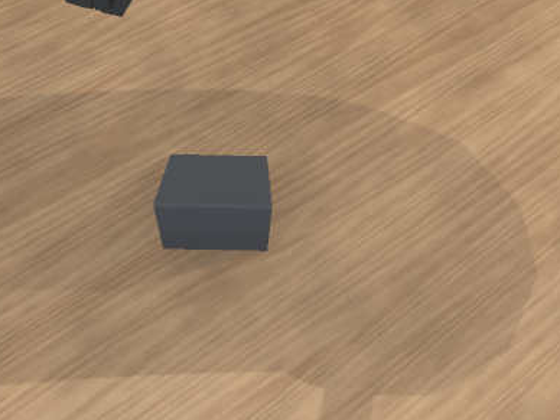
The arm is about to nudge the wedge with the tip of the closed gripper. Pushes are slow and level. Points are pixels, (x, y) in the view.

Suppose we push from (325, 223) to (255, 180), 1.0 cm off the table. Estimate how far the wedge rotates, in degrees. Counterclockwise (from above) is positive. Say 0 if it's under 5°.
26

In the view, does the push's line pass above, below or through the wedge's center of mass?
Above it

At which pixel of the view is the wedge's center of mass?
(216, 201)

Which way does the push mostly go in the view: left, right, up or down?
left
